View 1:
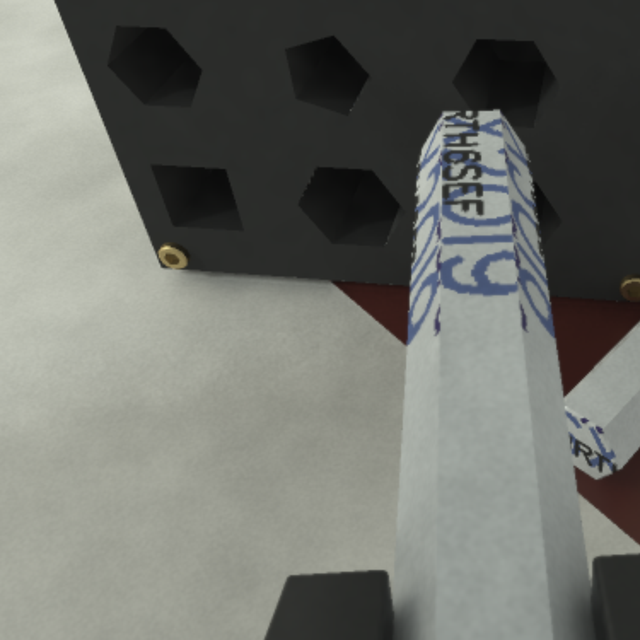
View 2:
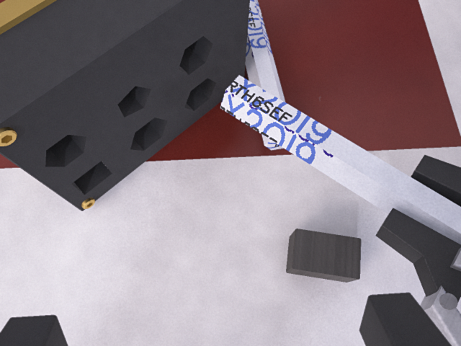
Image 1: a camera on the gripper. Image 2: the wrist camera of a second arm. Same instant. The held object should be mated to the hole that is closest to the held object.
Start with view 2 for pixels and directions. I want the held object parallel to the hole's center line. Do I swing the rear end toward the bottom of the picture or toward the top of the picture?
Down

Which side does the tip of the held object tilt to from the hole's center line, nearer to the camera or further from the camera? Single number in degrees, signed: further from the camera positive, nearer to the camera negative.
-3

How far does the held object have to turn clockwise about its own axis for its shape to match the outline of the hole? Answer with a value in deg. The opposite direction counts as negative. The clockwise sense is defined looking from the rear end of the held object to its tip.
0

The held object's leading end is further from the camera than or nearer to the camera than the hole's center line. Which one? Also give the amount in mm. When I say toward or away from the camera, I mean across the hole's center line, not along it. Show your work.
View 2: tip at [232, 93], hole at [195, 56]
View 1: tip at [473, 152], hole at [506, 85]
Let g be the gap along the axis, d the offset away from view 2's camera, and s the offset downward in view 2
s ≈ 1.0 mm
In view 2 it looks 20.6 mm out along the axis: 0.86 g + 0.51 d = 20.6
In view 1 it looks -2.3 mm across the axis (right is positive): 0.63 d - 0.77 s = -2.3
Solving: g = 25.4 mm, d = -2.4 mm
Answer: 2.4 mm nearer
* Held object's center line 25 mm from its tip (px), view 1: [477, 249]
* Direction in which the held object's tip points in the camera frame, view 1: [-0.07, -0.63, 0.77]
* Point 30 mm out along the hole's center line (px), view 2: [243, 99]
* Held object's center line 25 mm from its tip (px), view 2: [282, 124]
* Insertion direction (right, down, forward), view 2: [-0.68, -0.69, 0.26]
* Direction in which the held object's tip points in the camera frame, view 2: [-0.80, -0.55, 0.24]
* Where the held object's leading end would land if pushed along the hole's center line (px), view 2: [192, 56]
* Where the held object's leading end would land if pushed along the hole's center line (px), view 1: [495, 75]
